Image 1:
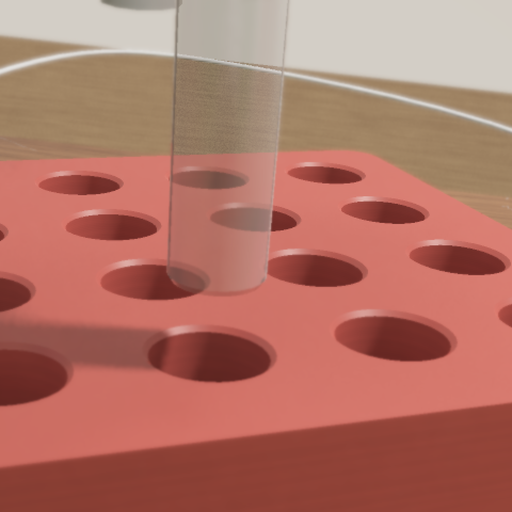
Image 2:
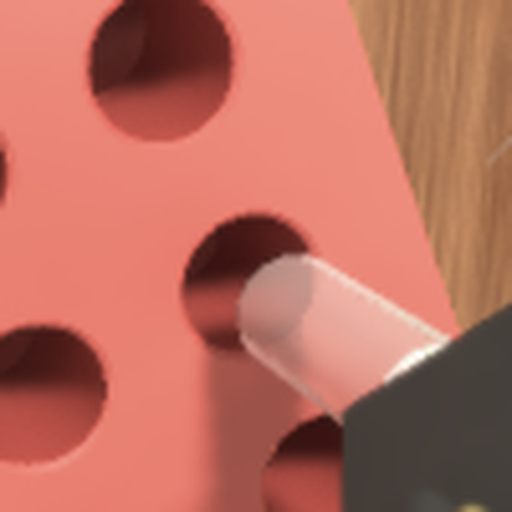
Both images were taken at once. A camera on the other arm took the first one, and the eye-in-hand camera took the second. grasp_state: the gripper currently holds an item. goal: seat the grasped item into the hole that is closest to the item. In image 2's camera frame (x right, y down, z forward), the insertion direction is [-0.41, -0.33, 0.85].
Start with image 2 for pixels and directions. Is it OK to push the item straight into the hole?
Yes. It's lined up and straight, so slide it straight in.
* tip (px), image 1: [216, 279]
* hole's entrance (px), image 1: [209, 351]
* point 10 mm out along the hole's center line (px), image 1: [213, 286]
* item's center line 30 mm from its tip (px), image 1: [229, 50]
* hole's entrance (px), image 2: [252, 287]
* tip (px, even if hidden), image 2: [288, 309]
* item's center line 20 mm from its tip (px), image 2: [362, 360]
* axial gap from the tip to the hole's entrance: 11.1 mm
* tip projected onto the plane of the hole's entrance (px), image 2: [252, 284]
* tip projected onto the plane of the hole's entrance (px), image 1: [211, 352]
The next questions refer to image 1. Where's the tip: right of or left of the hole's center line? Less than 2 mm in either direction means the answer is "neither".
neither
